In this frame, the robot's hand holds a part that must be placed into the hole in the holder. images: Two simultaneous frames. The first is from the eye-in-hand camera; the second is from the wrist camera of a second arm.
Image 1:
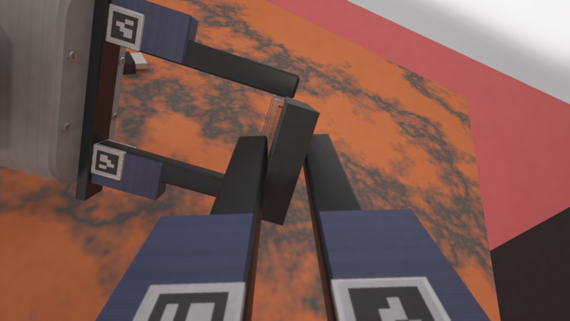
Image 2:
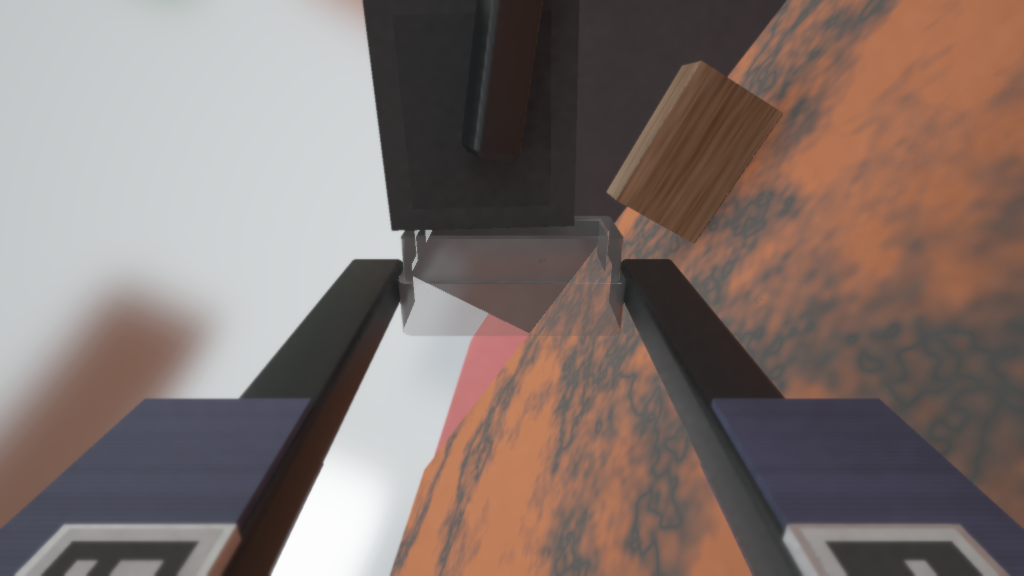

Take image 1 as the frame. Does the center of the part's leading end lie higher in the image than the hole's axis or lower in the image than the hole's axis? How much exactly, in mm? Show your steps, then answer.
Leading end at (283,140), hole at (277,151)
Gap along the axis ≈ 0.8 mm
Pushed straight in, it lands at (283,139)
Its miss has a component of 11.5 px up in the image
Scale that way ≈ 1.87 px/mm
Offset = 11.5 / 1.87 = 6.1 mm
Answer: Higher, 6.1 mm
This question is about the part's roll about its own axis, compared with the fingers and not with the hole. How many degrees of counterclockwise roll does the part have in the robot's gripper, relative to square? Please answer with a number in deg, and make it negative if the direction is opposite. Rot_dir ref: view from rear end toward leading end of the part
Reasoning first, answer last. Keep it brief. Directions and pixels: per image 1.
Across its leading end, its midline runs from (273,137) to (293,143)
Square in the fingers, that would run from (273,140) to (294,139)
So it's rolled about 18° clockwise
Answer: -18
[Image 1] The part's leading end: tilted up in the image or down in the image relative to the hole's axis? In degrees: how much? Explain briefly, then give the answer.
Leading end at (283,140)
30 mm back along its center line: (284,154)
If it were straight, that would be at (283,156)
The difference has a component of 1.6 px up in the image
At about 2.35 px/mm, that's 1.6 / 2.35 = 0.7 mm
Its rear end leans asin(0.7 / 30) = 1° that way, so its leading end points down in the image
Answer: Down, 1°
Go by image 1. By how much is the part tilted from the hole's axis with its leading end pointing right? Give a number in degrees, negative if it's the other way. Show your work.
Leading end at (283,140)
30 mm back along its center line: (284,154)
If it were straight, that would be at (283,156)
The difference has a component of 1.4 px right
At about 2.44 px/mm, that's 1.4 / 2.44 = 0.6 mm
Its rear end leans asin(0.6 / 30) = 1° that way, so its leading end points left
Answer: -1
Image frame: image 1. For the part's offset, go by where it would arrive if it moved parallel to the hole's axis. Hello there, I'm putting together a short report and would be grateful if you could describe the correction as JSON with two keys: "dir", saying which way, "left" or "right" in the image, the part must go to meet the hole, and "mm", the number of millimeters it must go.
{"dir": "left", "mm": 3.1}
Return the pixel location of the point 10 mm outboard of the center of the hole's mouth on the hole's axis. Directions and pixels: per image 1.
(277,156)
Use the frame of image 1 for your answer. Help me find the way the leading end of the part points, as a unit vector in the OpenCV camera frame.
[-0.01, -0.26, 0.96]
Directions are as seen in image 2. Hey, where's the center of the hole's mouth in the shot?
(511,226)
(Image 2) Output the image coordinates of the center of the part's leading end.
(483,222)
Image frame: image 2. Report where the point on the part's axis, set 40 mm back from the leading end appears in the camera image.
(474,38)
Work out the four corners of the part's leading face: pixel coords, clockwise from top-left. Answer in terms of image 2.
(401,218), (569,213), (574,226), (391,231)
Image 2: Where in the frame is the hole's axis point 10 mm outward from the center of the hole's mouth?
(511,185)
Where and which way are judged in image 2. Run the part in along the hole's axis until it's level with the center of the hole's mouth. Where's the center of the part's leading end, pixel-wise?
(484,225)
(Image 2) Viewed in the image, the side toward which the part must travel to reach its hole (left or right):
Right
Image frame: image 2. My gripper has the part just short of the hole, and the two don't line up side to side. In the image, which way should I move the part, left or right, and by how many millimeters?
Right, 6.8 mm
